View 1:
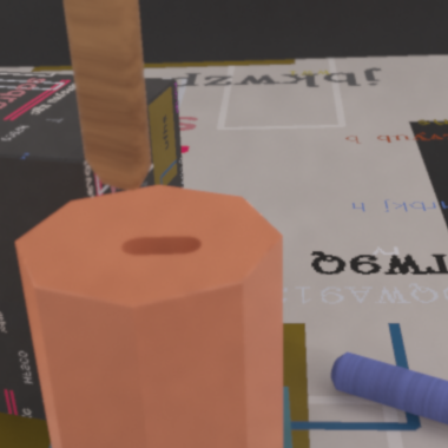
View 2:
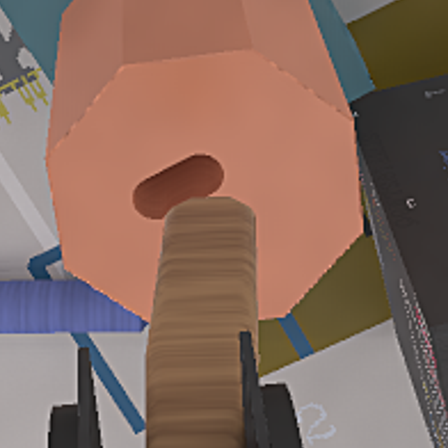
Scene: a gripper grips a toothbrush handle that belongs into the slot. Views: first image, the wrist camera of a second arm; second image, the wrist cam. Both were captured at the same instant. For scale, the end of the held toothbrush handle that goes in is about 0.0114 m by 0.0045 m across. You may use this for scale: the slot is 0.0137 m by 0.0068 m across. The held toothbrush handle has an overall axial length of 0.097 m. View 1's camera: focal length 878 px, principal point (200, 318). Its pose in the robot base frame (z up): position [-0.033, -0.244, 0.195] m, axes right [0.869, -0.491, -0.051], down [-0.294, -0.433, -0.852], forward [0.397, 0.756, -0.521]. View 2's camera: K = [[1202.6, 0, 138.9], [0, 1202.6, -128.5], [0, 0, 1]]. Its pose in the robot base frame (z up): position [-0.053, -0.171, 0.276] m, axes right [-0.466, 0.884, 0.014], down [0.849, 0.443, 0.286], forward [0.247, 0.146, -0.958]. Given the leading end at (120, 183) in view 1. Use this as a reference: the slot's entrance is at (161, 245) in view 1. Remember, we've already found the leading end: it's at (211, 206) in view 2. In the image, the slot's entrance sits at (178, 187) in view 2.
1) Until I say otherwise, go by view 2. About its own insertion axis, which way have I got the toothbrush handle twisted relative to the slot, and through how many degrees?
Clockwise, through 25 degrees.

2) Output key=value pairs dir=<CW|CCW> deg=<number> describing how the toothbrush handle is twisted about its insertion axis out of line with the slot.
dir=CW deg=25

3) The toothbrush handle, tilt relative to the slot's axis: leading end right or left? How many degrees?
5° right

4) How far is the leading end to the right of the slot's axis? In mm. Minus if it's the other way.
4.1

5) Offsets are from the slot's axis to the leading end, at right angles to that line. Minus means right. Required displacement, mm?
4.1 mm

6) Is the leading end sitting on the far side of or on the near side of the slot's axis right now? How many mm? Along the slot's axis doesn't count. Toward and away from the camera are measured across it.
4.2 mm to the near side

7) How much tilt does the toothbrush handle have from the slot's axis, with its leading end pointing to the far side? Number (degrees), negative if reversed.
8

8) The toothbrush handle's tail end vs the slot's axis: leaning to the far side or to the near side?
near side
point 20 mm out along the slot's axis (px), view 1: (152, 131)
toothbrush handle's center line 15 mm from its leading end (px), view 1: (110, 97)
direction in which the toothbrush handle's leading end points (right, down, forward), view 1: [0.04, 0.76, 0.65]
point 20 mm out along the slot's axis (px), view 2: (185, 273)
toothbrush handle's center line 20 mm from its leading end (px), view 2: (206, 284)
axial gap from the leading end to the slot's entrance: 12.4 mm
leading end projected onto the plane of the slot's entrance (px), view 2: (204, 157)
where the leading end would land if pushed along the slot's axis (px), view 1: (127, 252)
